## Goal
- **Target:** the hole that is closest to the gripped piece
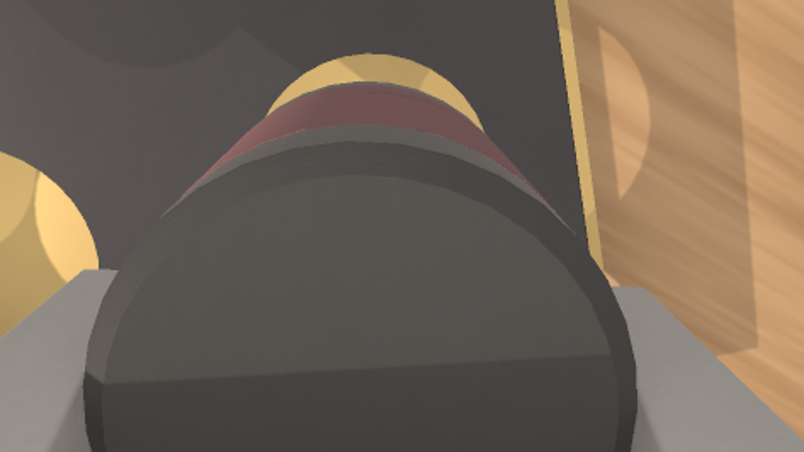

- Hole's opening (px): (371, 180)
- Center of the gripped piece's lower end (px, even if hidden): (367, 240)
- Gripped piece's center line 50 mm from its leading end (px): (362, 384)
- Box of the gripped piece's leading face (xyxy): [227, 96, 507, 369]
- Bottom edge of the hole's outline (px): (372, 295)
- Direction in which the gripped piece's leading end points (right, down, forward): [-0.01, -0.34, 0.94]

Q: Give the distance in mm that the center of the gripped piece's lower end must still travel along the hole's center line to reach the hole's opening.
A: Can't tell exactly from nearly end-on: about 44 to 62 mm. A side view would help.
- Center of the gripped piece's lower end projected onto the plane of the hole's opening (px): (368, 177)
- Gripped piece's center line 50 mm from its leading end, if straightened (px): (363, 384)

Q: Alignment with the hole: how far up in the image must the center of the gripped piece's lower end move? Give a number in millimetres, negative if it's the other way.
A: -0.5
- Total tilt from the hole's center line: 0°
